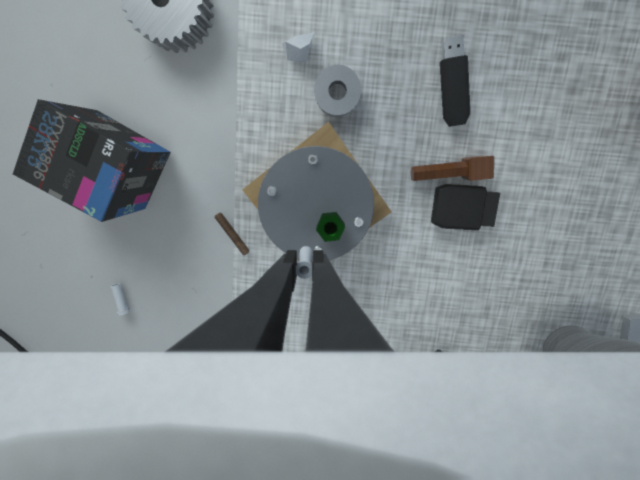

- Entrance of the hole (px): (330, 228)
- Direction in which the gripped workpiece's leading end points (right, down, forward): [-0.01, -0.33, 0.95]
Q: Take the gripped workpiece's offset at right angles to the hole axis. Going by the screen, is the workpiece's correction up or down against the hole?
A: The correction is up on the screen.
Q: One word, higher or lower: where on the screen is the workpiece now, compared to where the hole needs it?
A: lower
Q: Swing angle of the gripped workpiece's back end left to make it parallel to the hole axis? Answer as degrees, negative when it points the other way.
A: 2
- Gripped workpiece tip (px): (306, 252)
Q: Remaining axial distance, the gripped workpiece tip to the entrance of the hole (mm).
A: Unclear from nearly end-on: roughly 19 to 40 mm. A side view would help.
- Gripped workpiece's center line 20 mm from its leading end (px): (304, 267)
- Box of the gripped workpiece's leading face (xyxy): [299, 246, 312, 257]
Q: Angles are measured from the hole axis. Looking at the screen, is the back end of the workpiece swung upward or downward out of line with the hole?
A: downward
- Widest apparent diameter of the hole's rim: 13 px
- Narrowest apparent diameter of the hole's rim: 12 px
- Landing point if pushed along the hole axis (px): (308, 240)
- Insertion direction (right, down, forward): [0.03, -0.24, 0.97]
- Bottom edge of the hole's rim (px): (330, 235)
